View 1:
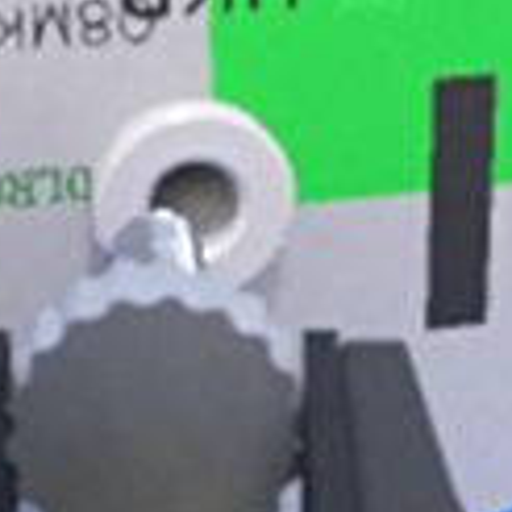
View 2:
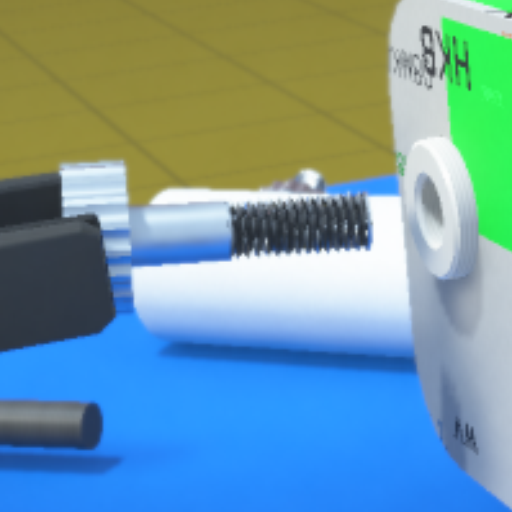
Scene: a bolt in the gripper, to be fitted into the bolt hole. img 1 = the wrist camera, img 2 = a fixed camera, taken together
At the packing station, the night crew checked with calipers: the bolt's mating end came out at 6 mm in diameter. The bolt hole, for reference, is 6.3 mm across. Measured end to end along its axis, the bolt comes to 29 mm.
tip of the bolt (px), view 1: (157, 254)
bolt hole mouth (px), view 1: (196, 209)
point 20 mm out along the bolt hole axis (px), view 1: (279, 326)
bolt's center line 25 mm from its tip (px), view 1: (156, 407)
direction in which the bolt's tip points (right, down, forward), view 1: [-0.05, -0.29, 0.96]
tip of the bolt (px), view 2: (368, 221)
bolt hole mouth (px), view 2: (428, 210)
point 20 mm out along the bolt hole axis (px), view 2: (228, 247)
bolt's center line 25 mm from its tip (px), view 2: (106, 238)
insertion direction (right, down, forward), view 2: [0.93, -0.17, 0.33]
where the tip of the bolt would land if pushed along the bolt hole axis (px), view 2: (415, 212)
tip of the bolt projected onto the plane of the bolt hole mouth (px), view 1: (141, 228)
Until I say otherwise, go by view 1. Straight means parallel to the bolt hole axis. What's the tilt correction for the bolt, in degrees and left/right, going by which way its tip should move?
12° left
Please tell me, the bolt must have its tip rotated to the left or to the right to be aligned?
To the left.
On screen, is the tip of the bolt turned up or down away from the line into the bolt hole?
down
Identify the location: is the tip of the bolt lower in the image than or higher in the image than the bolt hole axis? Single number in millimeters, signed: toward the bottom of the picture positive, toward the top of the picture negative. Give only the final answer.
1.0
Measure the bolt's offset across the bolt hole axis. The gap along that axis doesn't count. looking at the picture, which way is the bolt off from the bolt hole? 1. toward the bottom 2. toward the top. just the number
1
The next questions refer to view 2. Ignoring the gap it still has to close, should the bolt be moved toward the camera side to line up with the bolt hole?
Yes
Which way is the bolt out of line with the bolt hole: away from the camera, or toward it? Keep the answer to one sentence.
It is out of line away from the camera.
